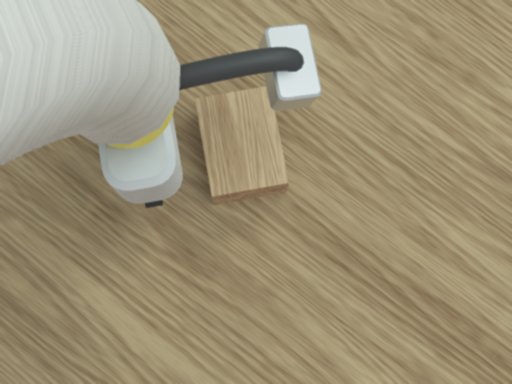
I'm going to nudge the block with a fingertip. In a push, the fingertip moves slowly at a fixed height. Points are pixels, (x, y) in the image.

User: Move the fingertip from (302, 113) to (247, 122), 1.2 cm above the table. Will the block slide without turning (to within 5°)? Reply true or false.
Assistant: false
